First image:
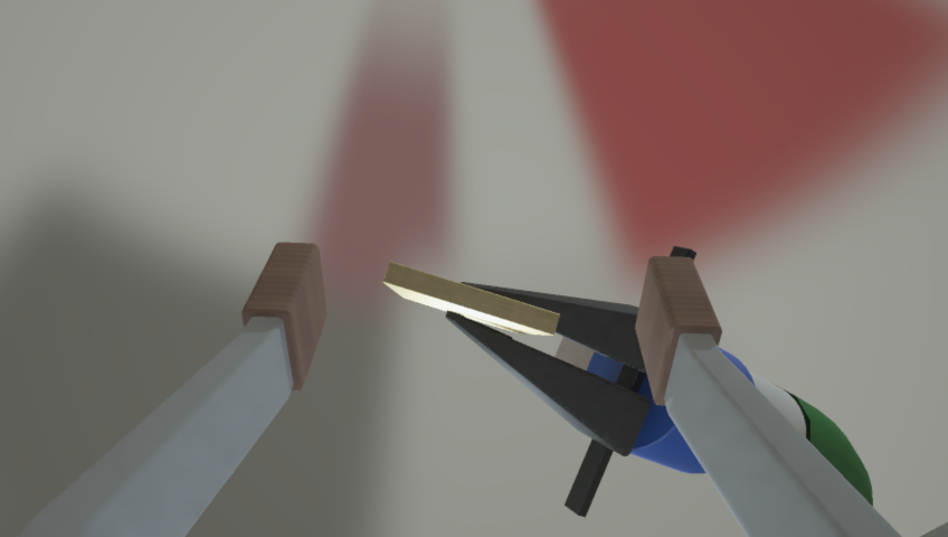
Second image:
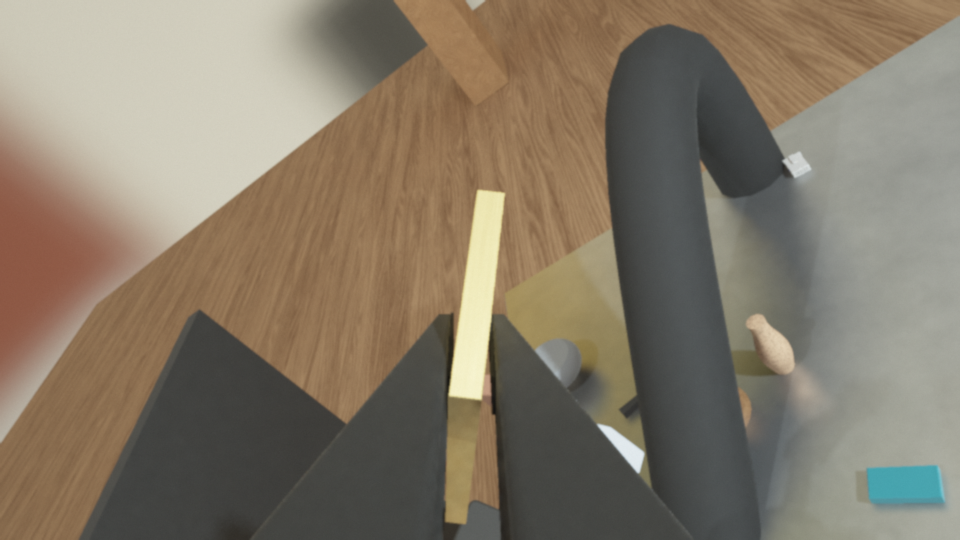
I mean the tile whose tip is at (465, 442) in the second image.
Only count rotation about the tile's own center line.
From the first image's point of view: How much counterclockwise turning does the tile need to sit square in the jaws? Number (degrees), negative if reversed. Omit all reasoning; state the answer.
-7

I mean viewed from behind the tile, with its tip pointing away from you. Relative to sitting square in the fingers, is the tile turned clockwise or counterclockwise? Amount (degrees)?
Clockwise, 7 degrees

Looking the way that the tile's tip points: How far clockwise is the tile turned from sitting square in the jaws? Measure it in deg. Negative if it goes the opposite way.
7

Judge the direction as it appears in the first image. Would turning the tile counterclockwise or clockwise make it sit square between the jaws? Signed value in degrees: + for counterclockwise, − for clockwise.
-7
